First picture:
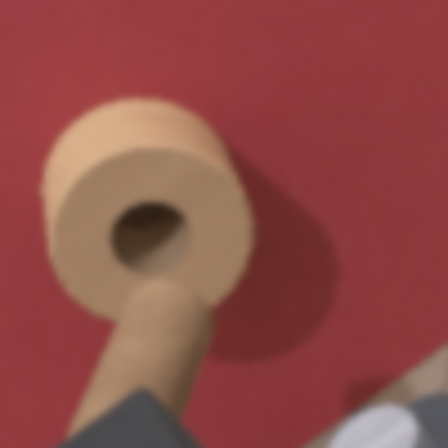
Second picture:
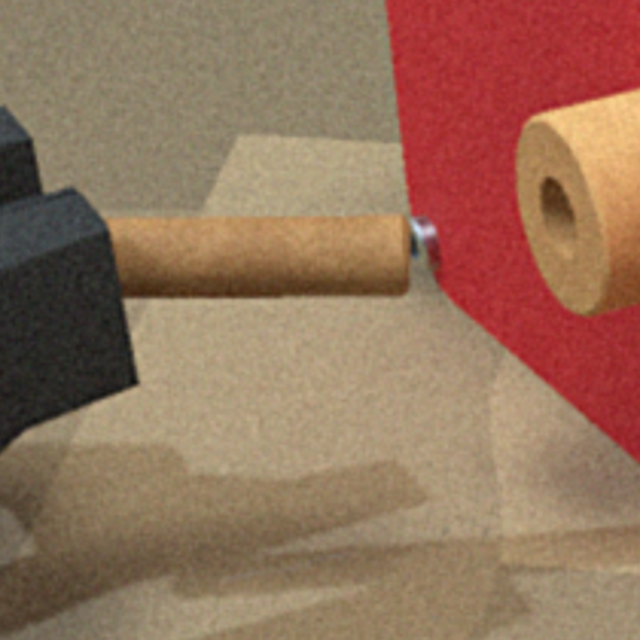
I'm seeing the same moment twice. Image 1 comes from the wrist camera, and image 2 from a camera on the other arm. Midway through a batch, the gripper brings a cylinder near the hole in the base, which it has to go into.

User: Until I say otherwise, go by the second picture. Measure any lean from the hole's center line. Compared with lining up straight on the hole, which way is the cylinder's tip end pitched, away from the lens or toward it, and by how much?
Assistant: Toward the lens, 19°

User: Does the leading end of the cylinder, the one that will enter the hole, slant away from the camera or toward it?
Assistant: toward

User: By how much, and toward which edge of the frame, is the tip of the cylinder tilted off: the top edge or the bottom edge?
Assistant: 14° toward the bottom edge
